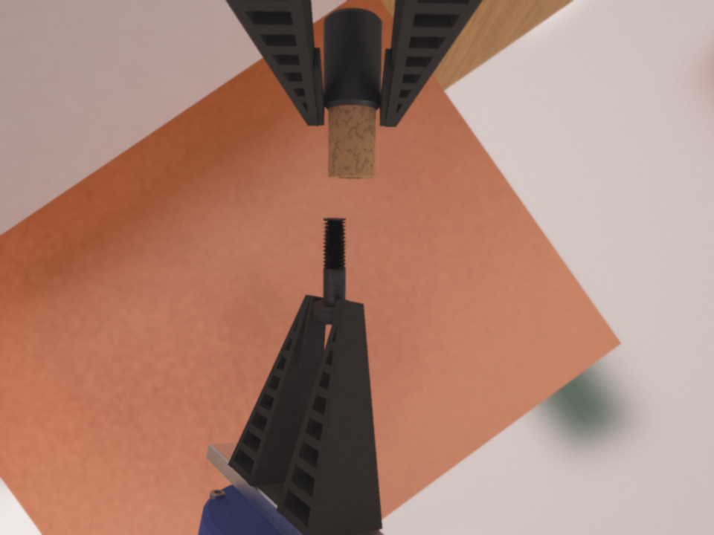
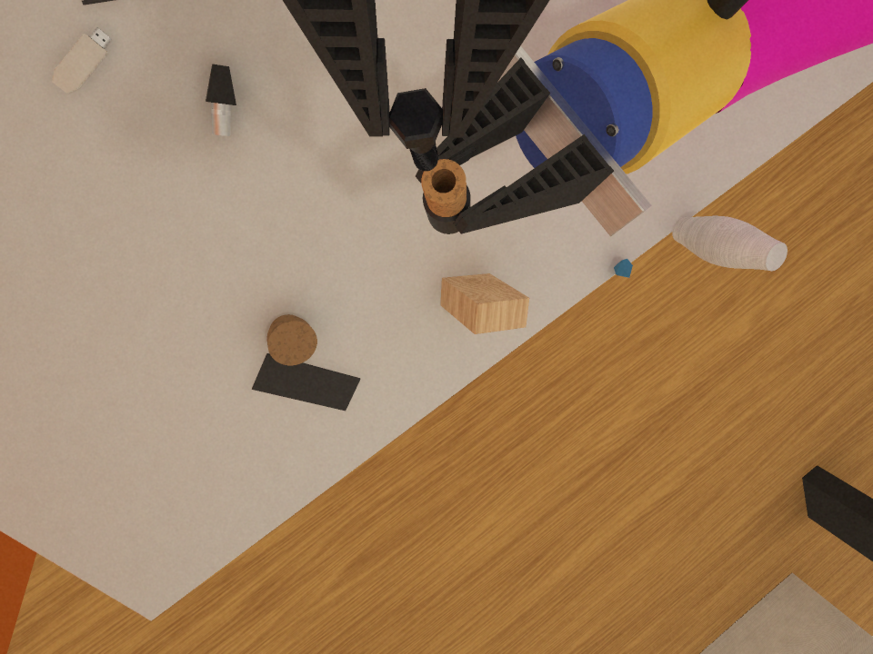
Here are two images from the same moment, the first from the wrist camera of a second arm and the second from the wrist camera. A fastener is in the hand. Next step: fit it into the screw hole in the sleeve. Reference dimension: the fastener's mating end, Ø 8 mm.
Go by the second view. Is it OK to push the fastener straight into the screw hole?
No. Move the fastener 4.2 mm right and 4.0 mm toward the camera. Then slide it straight in.

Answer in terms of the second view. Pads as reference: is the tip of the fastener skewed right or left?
Right
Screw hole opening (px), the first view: x=351, y=177
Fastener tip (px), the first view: x=334, y=218
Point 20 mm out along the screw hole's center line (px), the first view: x=350, y=239
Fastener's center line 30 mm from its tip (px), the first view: x=334, y=305
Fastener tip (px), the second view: x=426, y=159
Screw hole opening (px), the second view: x=443, y=181
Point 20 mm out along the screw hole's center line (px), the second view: x=440, y=162
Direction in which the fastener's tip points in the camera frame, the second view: [0.06, 0.02, 1.00]
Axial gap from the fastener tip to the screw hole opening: 13.2 mm
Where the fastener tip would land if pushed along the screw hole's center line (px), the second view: x=429, y=172
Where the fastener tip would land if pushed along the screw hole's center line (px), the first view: x=334, y=178
